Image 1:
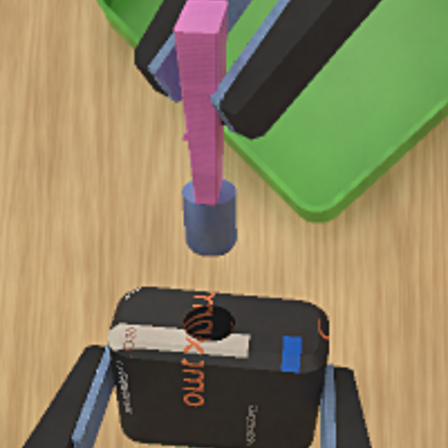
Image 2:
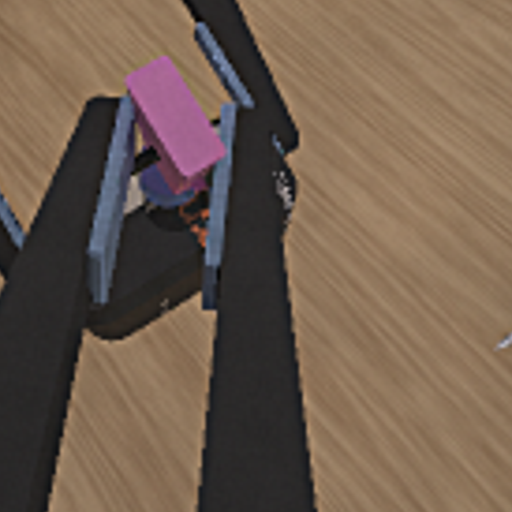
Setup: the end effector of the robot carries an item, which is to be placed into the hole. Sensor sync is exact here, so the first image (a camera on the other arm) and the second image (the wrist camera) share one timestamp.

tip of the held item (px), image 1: (211, 243)
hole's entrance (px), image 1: (209, 323)
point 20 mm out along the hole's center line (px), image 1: (209, 237)
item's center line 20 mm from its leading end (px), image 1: (206, 132)
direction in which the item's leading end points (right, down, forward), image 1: [-0.04, 0.73, 0.68]
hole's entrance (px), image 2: (175, 200)
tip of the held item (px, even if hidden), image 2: (168, 177)
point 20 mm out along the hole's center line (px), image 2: (168, 171)
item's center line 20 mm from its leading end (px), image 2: (172, 147)
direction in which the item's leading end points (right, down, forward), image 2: [-0.12, 0.24, 0.96]
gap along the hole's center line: 18.5 mm
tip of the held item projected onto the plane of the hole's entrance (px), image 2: (174, 204)
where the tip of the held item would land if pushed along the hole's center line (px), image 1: (211, 321)
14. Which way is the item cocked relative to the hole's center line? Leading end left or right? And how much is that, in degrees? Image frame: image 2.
4 deg left
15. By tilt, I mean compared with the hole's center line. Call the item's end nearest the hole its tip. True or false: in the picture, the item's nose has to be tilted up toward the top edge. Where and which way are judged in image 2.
False
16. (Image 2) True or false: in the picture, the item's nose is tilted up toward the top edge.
True
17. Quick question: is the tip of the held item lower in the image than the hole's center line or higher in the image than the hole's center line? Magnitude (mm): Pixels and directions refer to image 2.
0.5 mm lower
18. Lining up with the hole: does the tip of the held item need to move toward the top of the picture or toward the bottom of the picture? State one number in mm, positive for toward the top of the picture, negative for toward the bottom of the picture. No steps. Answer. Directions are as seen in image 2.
0.5
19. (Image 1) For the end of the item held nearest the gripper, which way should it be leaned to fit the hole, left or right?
right
